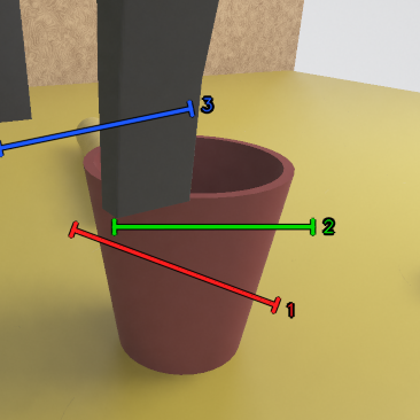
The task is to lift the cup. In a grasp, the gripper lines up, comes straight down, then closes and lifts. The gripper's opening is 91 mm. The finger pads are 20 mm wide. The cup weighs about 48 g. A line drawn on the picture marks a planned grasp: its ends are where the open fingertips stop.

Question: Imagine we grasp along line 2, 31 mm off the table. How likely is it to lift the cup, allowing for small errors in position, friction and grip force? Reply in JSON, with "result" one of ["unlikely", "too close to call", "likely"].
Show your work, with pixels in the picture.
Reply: Open fingertips: (114, 227) and (312, 226)
Way in: clear.
The fingers overlap it by 42 mm from their tips.
They only catch its edge, so the first finger pushes it aside.
Answer: {"result": "unlikely"}
